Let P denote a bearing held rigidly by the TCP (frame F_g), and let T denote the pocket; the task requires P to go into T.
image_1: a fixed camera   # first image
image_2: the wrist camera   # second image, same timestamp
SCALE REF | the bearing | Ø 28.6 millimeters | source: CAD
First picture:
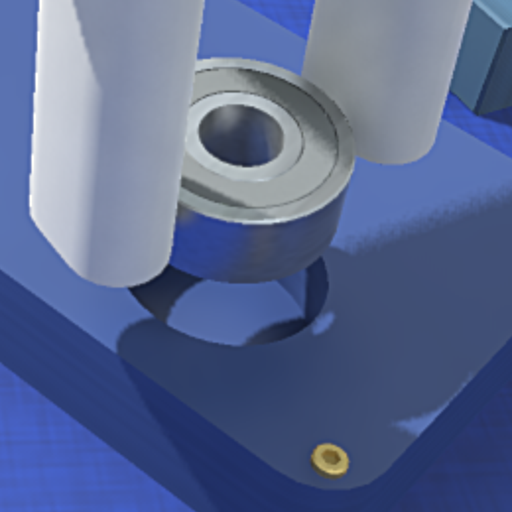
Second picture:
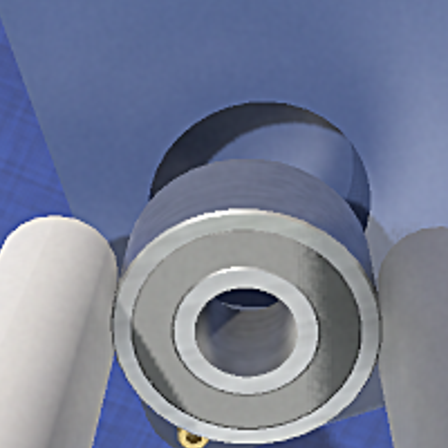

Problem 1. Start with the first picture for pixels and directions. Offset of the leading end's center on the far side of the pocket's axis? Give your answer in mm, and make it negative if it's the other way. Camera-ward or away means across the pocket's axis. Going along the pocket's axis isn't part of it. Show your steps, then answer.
The first picture: leading end at (228, 197), pocket at (222, 264)
The second picture: leading end at (248, 270), pocket at (260, 207)
Let g be the gap along the axis, d the offset away from the first picture's camera, and s the offset to the right in the first picture
s ≈ -1.4 mm
In the first picture it looks 8.6 mm out along the axis: 0.73 g + 0.69 d = 8.6
In the second picture it looks 6.6 mm out along the axis: 0.46 g - 0.45 d + 0.77 s = 6.6
Solving: g = 14.2 mm, d = -2.6 mm
Answer: -2.6

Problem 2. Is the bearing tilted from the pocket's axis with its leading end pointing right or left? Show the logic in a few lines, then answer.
Leading end at (228, 197)
10 mm back along its center line: (239, 143)
If it were straight, that would be at (244, 139)
The difference has a component of 3.3 px left
At about 8.06 px/mm, that's 3.3 / 8.06 = 0.4 mm
Its back end leans asin(0.4 / 10) = 2° that way, so its leading end points right
Answer: Right

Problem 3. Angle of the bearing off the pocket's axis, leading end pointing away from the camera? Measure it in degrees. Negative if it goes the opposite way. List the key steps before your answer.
If it were straight, the bearing would be seen about 49° from end-on
It's seen about 43° from end-on
Its back end leans 49 - 43 = 6° toward the camera, so its leading end points away from the camera
Answer: +6
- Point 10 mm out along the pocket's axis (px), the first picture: (236, 210)
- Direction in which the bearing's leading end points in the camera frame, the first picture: [-0.05, 0.72, 0.70]
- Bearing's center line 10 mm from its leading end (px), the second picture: (246, 323)
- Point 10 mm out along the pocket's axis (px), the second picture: (268, 245)
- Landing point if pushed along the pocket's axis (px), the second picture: (238, 212)
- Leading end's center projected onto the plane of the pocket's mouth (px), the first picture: (208, 274)
